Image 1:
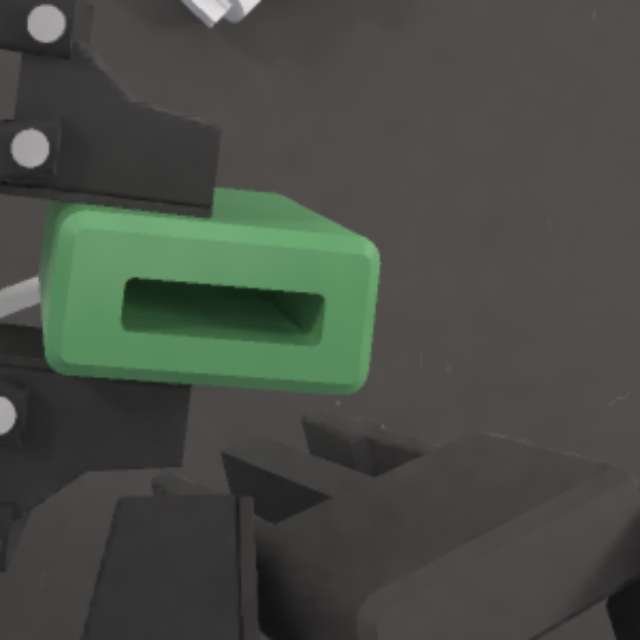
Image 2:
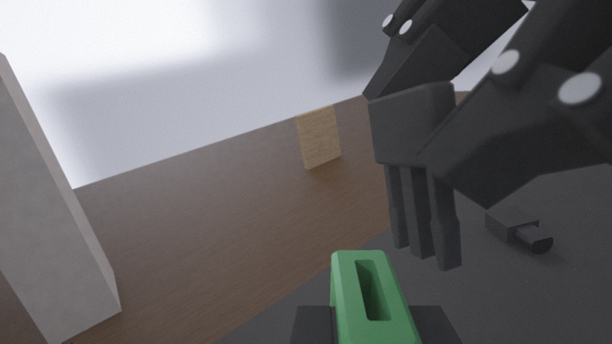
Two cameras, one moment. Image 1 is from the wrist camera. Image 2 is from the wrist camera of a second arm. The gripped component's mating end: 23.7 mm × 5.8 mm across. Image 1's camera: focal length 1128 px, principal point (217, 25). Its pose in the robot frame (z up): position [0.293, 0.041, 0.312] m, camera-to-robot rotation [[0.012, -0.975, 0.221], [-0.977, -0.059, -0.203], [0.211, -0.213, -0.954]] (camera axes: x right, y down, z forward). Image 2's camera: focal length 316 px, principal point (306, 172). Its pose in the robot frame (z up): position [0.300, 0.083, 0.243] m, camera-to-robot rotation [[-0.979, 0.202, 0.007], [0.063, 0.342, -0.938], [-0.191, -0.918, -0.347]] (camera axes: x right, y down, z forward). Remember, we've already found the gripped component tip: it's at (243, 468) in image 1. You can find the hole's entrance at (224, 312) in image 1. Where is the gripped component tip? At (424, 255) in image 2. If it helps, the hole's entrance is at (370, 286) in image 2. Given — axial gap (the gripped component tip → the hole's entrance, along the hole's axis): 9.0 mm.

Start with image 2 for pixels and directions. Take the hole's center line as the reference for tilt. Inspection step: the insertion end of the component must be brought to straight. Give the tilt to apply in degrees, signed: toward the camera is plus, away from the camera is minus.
-12°

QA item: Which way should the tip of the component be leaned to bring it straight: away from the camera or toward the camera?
The tip should be leaned 12° away from the camera.

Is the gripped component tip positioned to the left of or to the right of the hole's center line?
Right

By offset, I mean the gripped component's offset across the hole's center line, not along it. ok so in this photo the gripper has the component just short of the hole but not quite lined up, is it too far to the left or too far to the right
too far to the right

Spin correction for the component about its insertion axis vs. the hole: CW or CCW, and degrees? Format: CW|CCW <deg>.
CW 20

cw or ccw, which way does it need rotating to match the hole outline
cw

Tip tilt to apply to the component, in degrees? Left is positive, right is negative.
+14°

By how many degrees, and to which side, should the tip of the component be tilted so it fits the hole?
14° to the left

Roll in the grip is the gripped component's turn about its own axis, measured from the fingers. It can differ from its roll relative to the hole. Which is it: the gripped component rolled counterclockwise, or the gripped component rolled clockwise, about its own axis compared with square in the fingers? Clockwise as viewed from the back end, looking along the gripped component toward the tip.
Counterclockwise

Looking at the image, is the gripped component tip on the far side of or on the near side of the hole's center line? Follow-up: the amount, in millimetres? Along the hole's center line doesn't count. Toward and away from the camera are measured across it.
Far side, 7.0 mm

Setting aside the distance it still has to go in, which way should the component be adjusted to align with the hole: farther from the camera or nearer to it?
Nearer
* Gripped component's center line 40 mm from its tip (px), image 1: (478, 568)
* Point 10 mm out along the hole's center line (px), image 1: (240, 332)
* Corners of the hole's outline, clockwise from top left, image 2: (354, 259), (373, 259), (392, 320), (367, 321)
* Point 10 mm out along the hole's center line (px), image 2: (373, 257)
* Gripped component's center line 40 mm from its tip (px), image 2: (406, 112)
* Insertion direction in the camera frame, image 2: [0.01, 0.93, 0.37]
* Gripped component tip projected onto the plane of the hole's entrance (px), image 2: (420, 280)
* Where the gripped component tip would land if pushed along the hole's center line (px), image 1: (228, 441)

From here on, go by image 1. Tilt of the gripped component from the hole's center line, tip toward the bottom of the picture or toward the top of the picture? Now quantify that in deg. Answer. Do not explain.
Down, 7°
